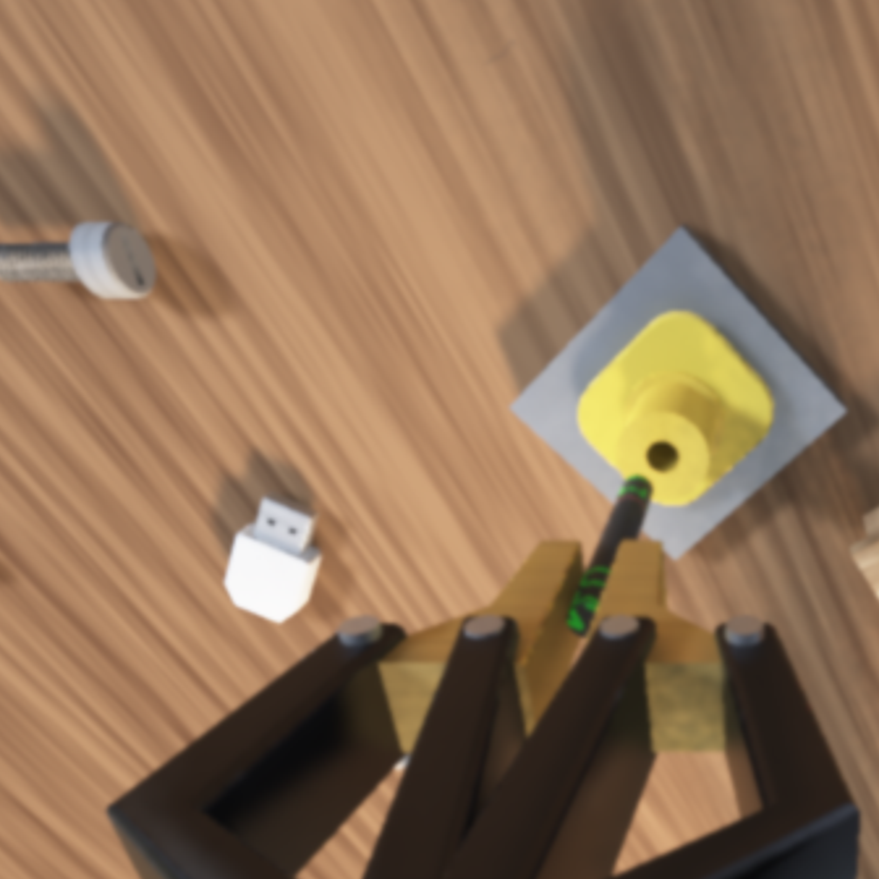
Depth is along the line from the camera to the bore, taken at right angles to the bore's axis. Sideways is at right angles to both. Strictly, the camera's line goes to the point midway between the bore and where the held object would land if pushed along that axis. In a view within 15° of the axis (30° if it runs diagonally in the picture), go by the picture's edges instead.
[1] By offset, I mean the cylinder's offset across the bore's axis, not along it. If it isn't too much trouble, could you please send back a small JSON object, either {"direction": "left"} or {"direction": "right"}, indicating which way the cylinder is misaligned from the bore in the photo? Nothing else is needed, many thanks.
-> {"direction": "left"}
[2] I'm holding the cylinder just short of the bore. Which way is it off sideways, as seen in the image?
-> Left.
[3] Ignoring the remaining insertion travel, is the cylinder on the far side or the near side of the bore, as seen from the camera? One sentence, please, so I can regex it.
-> It is on the far side.
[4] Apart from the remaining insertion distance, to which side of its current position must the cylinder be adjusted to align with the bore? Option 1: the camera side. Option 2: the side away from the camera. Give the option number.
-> 1
